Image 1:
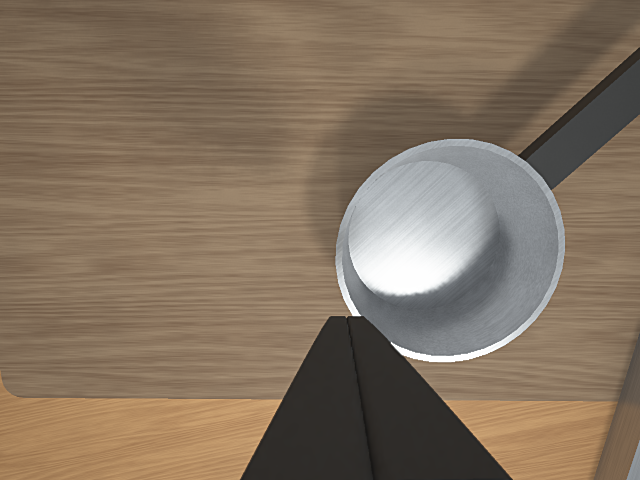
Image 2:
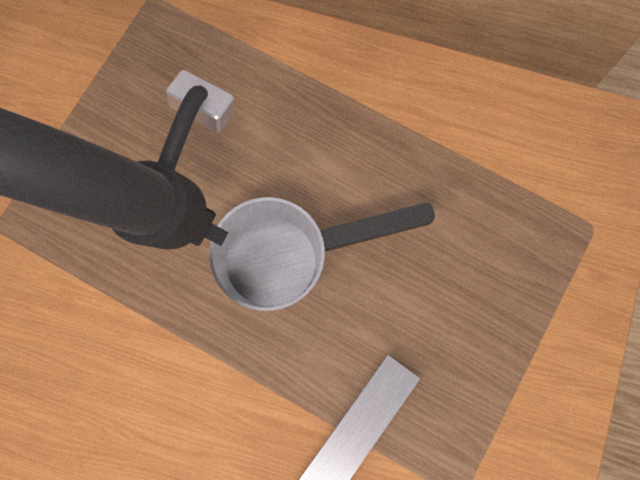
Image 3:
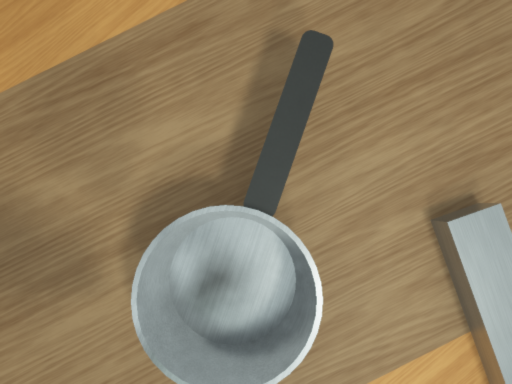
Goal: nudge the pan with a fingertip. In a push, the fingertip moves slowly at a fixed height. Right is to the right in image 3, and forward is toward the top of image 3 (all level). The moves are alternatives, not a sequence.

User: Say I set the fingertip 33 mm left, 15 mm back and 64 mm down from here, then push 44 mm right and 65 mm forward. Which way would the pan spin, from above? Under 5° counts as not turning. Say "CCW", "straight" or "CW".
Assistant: CW

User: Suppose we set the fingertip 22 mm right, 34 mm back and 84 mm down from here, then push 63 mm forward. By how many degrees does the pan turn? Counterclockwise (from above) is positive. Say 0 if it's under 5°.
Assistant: -17

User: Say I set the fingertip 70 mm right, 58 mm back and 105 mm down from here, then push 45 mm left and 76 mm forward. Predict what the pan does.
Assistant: It slides, and turns clockwise by about 15° (seen from above).

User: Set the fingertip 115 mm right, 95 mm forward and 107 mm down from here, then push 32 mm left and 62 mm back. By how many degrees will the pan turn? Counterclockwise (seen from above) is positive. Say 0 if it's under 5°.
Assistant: -39

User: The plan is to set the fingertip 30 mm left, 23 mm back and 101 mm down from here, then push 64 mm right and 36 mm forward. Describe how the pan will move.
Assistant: It slides, and turns counterclockwise by about 15° (seen from above).

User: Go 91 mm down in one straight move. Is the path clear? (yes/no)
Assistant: no
